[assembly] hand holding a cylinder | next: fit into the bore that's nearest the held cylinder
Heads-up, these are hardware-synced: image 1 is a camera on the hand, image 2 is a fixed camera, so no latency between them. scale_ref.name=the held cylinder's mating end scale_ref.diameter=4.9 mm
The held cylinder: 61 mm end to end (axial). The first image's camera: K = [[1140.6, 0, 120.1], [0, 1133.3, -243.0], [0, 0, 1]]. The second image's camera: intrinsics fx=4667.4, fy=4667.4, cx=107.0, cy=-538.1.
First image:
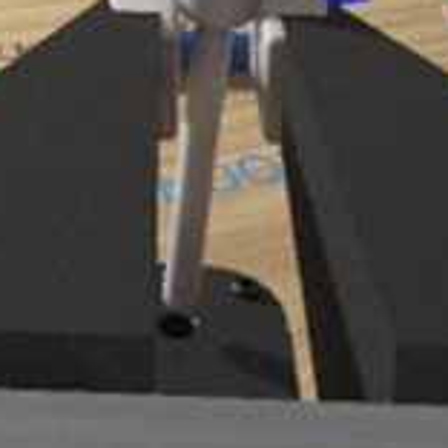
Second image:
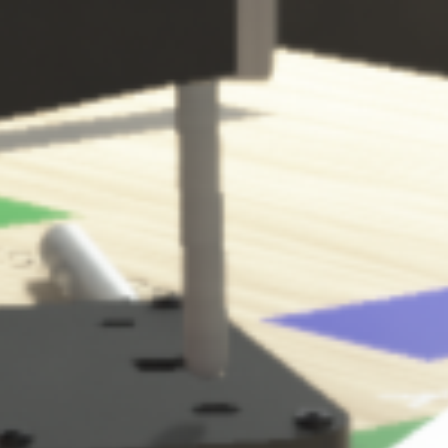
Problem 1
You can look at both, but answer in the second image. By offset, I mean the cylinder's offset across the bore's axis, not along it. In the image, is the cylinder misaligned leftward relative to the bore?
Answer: Yes
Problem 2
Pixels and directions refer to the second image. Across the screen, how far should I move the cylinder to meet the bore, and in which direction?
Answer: 0.8 mm to the right
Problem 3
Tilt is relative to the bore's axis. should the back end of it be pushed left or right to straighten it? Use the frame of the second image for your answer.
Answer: right
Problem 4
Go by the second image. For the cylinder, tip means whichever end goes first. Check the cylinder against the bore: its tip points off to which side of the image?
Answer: Right
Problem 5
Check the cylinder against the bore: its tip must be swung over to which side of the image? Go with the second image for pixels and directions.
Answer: Left
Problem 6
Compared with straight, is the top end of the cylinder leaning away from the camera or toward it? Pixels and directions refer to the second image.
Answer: Toward
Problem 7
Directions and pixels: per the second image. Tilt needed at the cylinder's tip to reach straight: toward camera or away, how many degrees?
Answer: Toward, 4°
